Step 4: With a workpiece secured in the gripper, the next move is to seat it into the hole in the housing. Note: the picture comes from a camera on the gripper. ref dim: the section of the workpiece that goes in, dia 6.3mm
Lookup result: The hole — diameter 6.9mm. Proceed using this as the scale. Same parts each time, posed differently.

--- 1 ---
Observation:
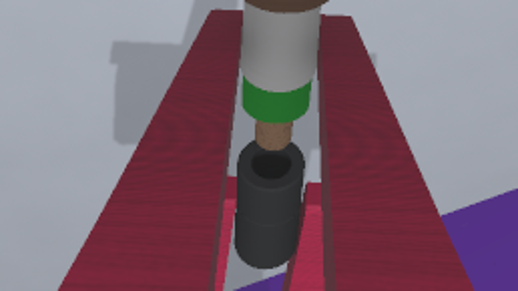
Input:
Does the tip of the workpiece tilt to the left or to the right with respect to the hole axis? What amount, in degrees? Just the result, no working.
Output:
0 degrees
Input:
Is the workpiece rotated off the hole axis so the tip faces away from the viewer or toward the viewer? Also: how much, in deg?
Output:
0 degrees
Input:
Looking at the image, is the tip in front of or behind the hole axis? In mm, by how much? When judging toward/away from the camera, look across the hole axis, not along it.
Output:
0 mm
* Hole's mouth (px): [271, 161]
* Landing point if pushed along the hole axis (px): [271, 161]

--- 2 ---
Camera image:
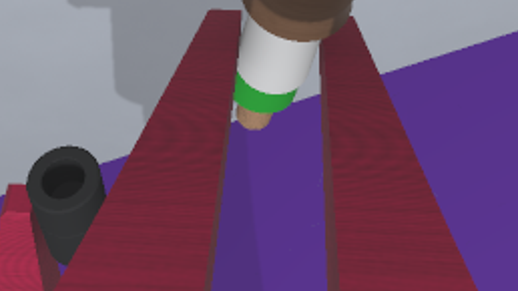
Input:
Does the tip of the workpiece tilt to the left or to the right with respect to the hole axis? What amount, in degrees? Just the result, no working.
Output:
9 degrees left
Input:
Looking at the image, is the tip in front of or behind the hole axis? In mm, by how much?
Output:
4 mm behind
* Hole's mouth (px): [63, 177]
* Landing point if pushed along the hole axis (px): [253, 119]

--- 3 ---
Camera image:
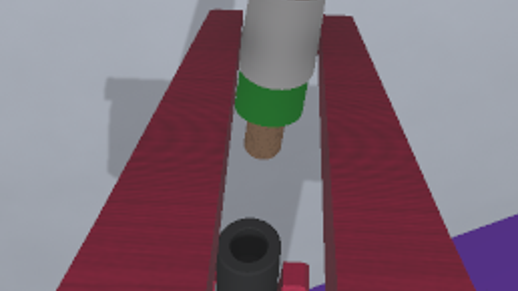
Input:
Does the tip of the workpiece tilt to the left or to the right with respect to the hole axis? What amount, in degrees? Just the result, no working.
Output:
5 degrees left
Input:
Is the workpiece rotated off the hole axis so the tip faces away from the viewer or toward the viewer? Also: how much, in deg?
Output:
6 degrees toward
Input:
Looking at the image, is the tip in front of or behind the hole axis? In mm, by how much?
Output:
1 mm behind
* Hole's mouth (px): [249, 244]
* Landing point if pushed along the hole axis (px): [256, 239]
